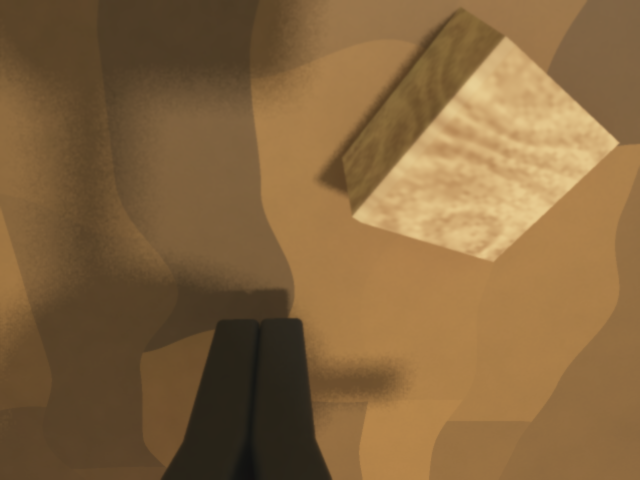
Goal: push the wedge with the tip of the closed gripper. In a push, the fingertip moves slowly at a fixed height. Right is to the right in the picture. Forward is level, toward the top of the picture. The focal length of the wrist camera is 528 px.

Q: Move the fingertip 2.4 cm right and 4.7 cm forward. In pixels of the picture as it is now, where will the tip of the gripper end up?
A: (383, 163)

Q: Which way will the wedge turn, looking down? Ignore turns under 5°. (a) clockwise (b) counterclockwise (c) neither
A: a
